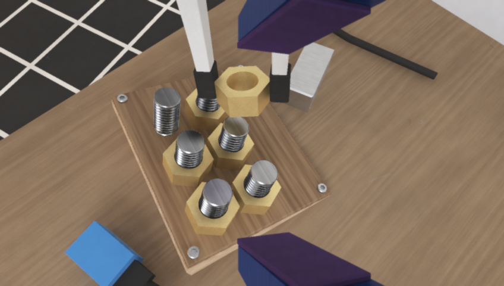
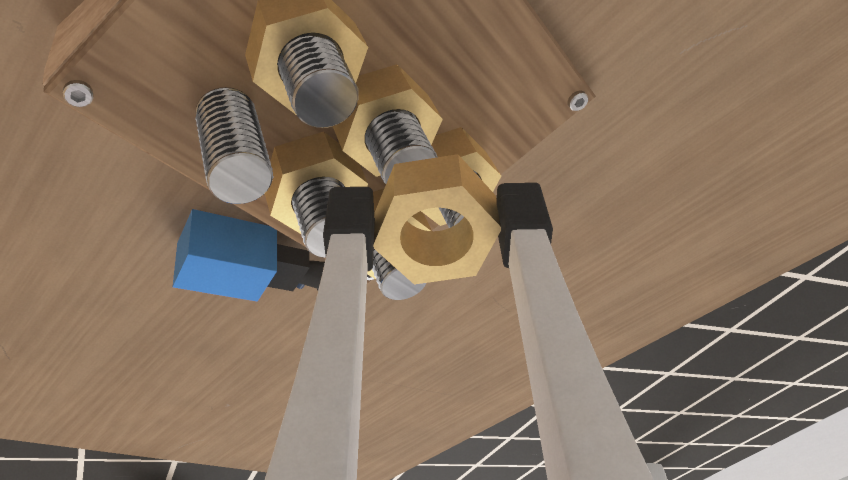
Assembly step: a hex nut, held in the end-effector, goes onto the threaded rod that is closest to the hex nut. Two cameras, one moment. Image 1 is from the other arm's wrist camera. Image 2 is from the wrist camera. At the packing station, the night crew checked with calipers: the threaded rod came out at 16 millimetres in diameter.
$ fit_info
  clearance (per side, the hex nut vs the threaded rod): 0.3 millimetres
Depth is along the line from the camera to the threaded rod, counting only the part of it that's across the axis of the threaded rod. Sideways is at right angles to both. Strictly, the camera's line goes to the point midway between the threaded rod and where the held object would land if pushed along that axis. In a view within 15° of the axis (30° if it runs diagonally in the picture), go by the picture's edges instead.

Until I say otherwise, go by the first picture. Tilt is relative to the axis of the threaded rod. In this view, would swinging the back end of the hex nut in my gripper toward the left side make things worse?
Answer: Yes

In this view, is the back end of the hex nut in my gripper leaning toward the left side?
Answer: Yes

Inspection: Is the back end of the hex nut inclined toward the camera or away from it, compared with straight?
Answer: The back end is inclined 6.0° away from the camera.

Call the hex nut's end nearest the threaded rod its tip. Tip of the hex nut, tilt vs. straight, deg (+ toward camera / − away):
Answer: 6.0°

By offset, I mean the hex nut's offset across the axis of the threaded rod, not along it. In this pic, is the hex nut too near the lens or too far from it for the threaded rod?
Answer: Too far
